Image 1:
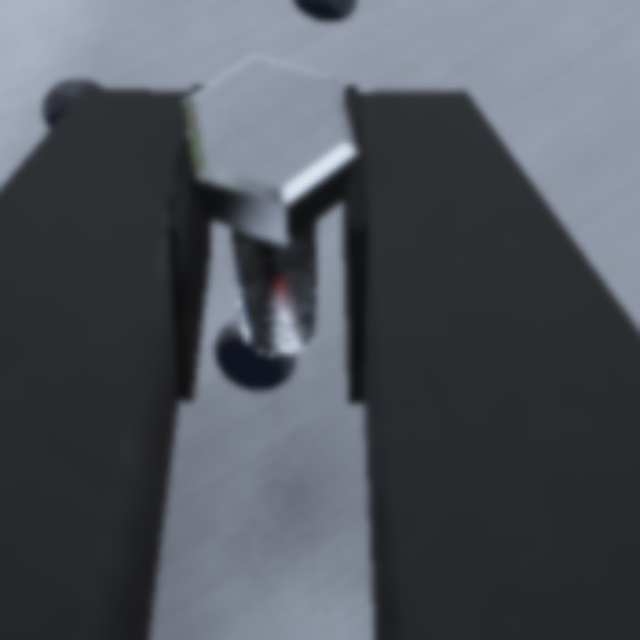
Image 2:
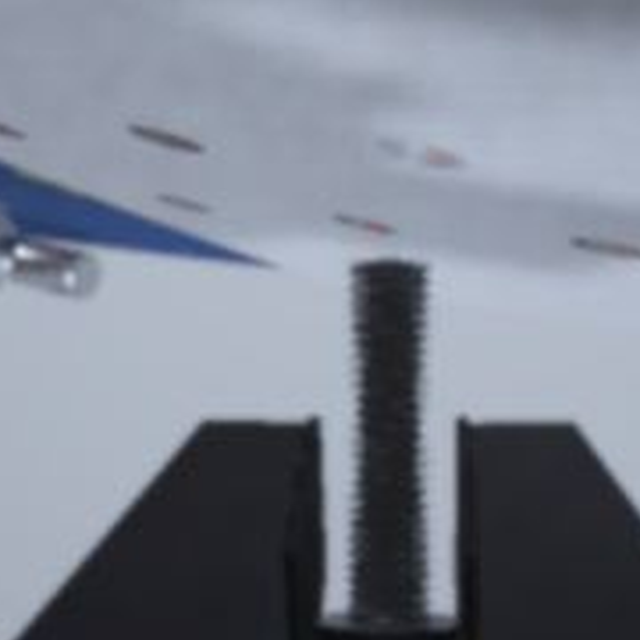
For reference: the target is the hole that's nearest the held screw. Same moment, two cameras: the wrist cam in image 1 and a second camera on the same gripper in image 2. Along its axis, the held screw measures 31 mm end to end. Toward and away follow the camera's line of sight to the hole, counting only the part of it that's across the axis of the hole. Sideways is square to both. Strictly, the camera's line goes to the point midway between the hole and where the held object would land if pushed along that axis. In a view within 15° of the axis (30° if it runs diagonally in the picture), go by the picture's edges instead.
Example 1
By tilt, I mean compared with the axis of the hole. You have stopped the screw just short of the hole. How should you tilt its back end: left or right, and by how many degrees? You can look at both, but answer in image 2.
Left, 13°

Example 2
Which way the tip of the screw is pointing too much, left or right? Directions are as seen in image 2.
It points too much to the left.

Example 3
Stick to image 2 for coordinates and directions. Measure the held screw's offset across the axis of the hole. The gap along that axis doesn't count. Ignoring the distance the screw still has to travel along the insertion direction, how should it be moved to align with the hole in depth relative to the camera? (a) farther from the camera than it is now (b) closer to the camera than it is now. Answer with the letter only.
a

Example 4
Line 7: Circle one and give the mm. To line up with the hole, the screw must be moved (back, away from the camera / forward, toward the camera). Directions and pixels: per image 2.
Back, away from the camera, 0.7 mm
